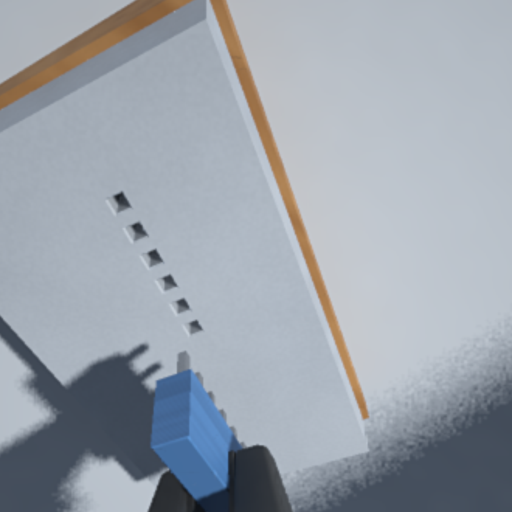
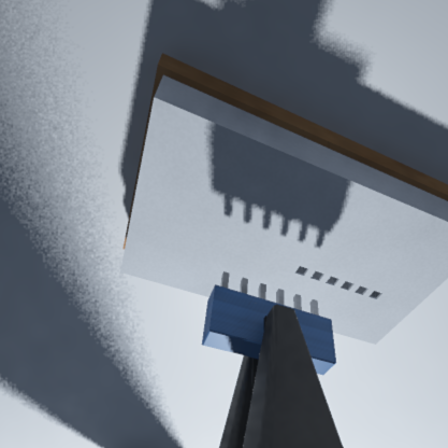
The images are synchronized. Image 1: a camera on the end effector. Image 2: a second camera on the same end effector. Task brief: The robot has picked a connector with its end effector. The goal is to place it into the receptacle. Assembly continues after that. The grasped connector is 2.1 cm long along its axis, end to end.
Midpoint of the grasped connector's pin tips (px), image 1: (215, 403)
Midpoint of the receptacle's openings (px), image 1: (159, 272)
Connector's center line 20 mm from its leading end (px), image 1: (215, 494)
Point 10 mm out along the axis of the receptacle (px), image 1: (155, 309)
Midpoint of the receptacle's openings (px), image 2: (339, 283)
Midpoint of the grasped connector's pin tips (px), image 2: (271, 288)
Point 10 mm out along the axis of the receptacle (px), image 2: (343, 308)
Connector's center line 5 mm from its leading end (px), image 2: (271, 302)
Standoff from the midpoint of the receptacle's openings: 1.1 cm
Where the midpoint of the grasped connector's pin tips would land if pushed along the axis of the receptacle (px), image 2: (271, 261)
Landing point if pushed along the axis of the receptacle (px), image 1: (215, 364)
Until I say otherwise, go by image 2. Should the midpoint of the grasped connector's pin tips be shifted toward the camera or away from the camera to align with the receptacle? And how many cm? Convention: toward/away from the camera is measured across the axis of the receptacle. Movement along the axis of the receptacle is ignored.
Away, 1.1 cm
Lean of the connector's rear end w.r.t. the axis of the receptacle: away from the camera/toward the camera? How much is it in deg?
0 degrees
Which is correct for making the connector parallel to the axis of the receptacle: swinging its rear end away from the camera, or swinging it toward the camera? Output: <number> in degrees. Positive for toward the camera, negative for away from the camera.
0
